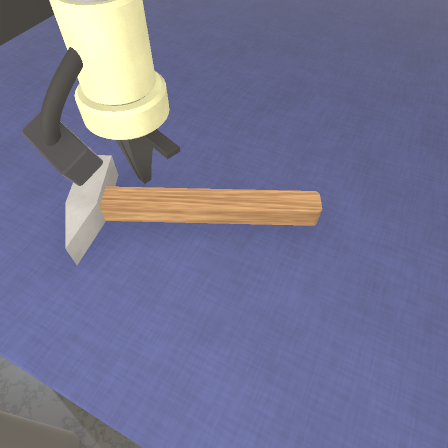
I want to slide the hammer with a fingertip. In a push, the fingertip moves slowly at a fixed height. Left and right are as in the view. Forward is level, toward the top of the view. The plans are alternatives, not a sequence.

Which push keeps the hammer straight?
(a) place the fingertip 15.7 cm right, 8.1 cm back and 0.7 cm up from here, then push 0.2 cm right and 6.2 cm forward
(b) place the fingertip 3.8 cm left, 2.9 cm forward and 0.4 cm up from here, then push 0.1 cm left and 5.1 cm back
(b)

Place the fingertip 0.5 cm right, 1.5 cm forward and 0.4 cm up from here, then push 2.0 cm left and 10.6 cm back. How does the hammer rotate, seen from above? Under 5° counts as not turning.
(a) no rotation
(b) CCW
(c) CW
c

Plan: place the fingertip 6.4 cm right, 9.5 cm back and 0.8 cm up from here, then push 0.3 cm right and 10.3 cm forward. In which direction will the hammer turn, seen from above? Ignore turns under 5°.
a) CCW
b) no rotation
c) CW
a

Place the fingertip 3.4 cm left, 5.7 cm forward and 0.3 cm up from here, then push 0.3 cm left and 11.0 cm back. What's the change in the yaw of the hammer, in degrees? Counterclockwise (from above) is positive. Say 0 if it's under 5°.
0

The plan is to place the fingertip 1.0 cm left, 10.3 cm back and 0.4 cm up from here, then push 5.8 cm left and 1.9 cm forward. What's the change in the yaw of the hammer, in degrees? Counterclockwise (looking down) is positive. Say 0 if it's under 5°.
-23

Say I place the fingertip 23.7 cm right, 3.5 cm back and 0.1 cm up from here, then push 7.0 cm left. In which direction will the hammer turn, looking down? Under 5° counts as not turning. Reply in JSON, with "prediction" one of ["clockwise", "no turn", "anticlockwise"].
{"prediction": "no turn"}
